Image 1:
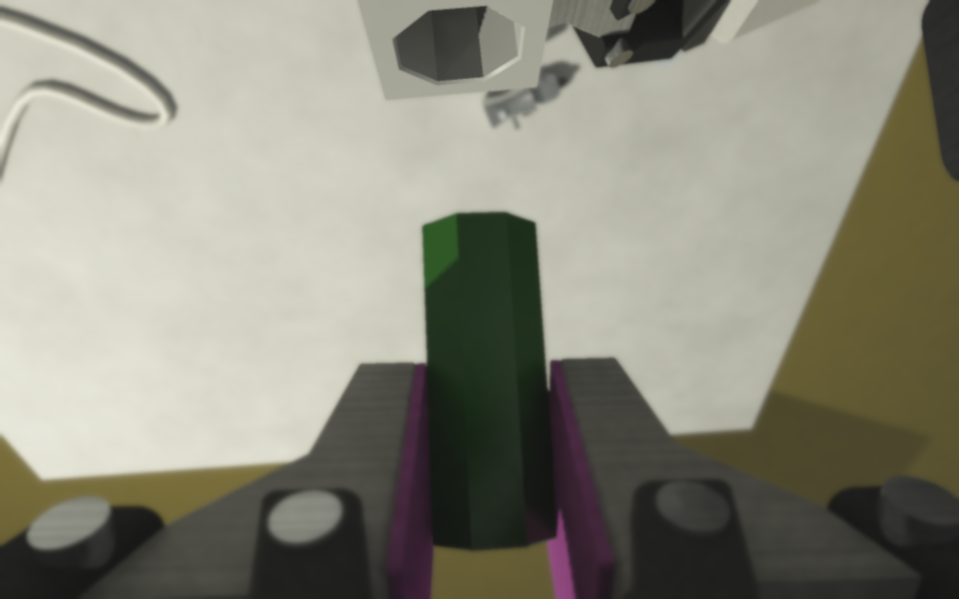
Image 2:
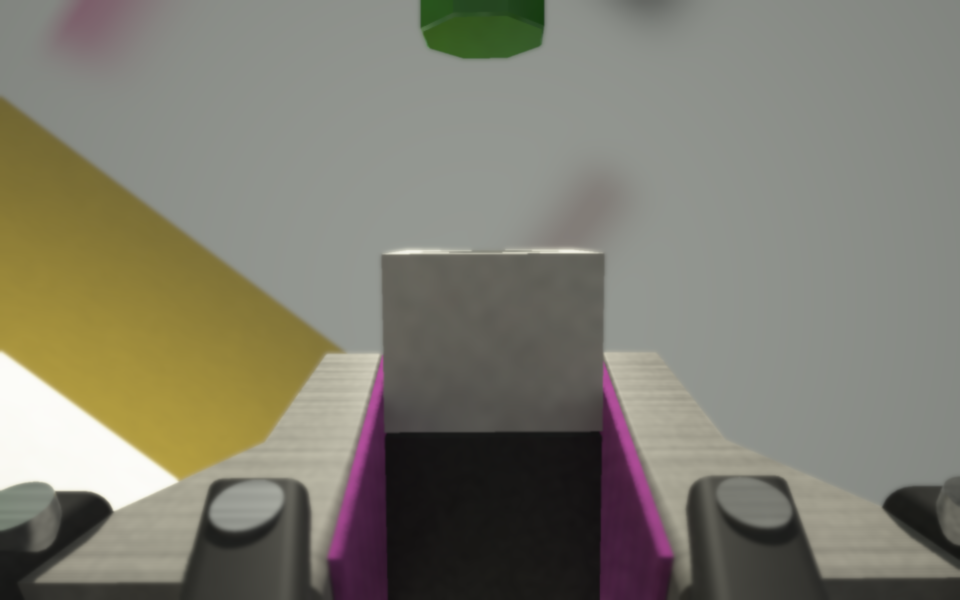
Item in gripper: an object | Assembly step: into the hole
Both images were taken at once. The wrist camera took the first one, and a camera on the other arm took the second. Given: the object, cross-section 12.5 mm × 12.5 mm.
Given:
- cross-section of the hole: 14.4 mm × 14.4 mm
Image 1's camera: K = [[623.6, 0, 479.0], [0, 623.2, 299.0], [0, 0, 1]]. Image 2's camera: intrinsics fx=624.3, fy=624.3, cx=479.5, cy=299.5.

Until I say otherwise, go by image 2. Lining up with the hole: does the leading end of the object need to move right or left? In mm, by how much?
Right, 0.7 mm
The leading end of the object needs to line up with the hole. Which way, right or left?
Right
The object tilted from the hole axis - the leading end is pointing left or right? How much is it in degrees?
Left, 0.2°
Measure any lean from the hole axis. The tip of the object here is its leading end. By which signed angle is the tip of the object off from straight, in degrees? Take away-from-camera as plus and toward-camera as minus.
-2.7°
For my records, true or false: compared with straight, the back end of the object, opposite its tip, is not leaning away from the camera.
False
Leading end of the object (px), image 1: [477, 229]
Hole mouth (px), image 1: [459, 49]
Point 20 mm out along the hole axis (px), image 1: [475, 209]
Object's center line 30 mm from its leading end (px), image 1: [492, 506]
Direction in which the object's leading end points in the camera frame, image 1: [-0.05, -0.98, 0.19]
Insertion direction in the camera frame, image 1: [-0.10, -0.98, 0.19]
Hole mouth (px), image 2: [490, 251]
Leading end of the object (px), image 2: [483, 39]
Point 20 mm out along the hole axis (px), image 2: [490, 59]
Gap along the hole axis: 22.1 mm
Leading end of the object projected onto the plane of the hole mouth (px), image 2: [484, 251]
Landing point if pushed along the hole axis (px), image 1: [459, 52]
